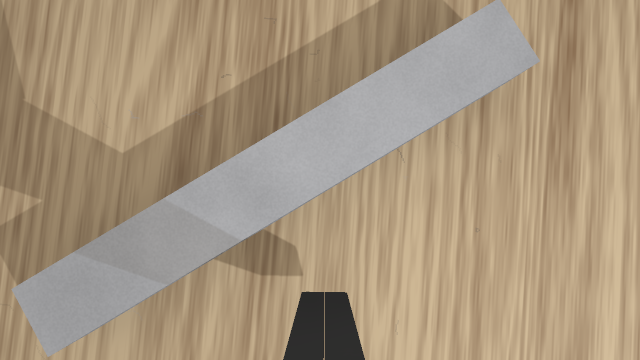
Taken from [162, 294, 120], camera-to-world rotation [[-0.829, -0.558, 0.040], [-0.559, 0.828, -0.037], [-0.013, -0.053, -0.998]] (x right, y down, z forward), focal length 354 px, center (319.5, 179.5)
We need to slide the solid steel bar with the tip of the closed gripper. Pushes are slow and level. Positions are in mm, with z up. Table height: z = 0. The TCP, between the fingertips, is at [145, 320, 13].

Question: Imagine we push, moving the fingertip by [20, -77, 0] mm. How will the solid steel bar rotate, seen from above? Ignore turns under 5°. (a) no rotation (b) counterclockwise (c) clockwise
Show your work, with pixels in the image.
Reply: The push goes from [324, 301] to [409, 54].
In the image, it goes mostly up.
The center of mass is at [281, 176].
The push's line passes right of the center of mass.
Pushing up, right of the center of mass, turns it counterclockwise.
Answer: b
